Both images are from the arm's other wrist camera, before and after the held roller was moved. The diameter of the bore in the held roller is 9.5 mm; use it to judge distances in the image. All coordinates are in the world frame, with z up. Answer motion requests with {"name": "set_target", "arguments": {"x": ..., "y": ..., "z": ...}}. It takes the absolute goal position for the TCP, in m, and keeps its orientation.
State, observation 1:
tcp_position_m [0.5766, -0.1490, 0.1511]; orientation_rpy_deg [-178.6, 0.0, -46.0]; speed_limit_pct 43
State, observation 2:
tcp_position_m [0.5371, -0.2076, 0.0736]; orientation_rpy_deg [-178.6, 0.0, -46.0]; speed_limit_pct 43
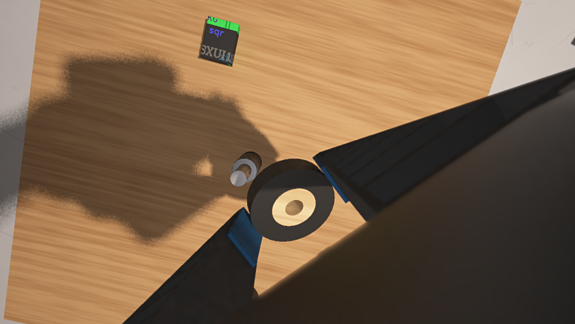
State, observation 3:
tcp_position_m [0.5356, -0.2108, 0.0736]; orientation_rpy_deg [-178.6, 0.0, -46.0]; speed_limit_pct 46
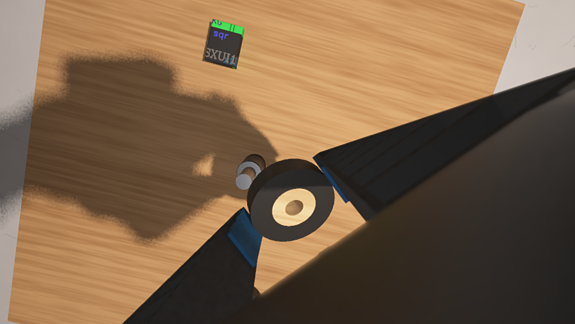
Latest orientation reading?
[-178.6, 0.0, -46.0]

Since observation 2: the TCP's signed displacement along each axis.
[-0.0015, -0.0032, 0.0000]

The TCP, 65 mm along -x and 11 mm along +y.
{"name": "set_target", "arguments": {"x": 0.4706, "y": -0.1998, "z": 0.0736}}
